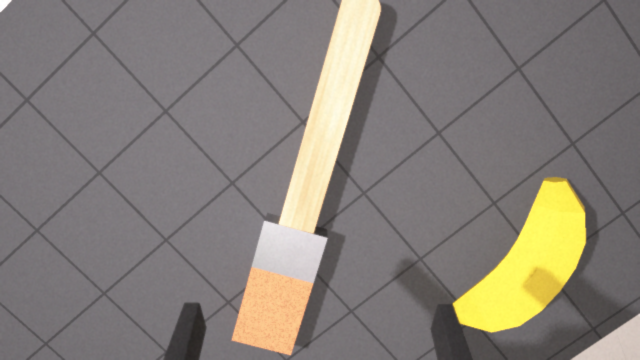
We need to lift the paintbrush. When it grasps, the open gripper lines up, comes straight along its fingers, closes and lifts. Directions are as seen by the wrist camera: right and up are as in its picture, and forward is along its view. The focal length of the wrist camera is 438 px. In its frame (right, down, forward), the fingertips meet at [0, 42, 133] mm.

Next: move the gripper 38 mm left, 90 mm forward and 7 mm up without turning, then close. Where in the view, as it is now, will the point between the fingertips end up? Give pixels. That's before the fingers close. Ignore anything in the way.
[245, 247]

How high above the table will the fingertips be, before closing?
12 mm

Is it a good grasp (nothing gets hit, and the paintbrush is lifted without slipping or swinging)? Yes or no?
No
